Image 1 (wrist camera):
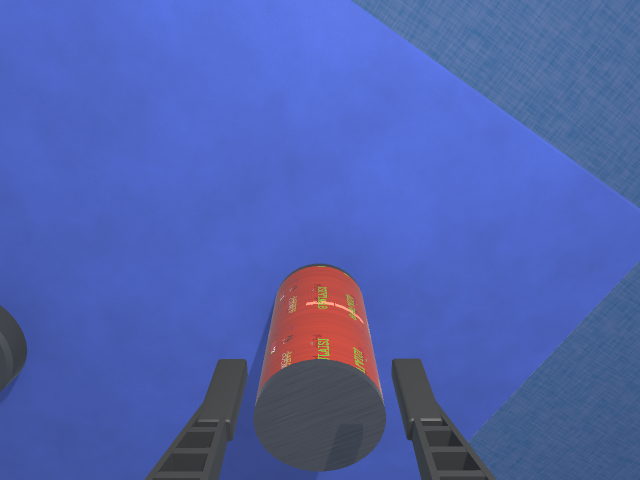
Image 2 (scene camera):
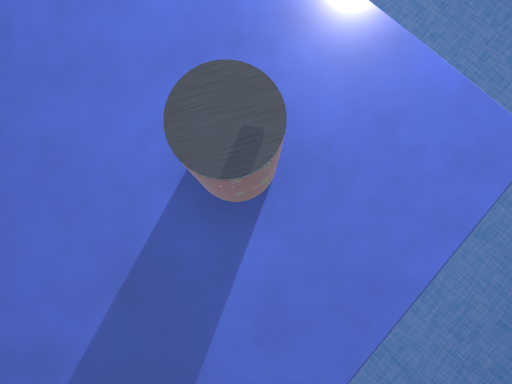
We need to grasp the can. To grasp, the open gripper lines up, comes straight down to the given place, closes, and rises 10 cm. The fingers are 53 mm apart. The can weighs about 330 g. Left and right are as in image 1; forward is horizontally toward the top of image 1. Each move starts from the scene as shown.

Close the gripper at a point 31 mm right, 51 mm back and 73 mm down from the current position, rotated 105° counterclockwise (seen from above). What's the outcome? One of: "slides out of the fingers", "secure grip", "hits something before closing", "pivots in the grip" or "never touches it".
slides out of the fingers

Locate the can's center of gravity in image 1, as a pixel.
[319, 350]

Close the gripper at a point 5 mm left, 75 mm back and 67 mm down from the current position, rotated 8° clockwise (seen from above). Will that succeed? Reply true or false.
false

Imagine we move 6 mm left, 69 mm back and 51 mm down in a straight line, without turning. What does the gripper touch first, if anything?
The can

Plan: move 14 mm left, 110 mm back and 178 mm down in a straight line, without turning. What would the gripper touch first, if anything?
The can

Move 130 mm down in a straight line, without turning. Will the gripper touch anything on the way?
No

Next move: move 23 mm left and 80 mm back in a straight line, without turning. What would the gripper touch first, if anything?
Nothing

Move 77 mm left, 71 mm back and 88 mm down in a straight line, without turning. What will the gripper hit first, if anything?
The can
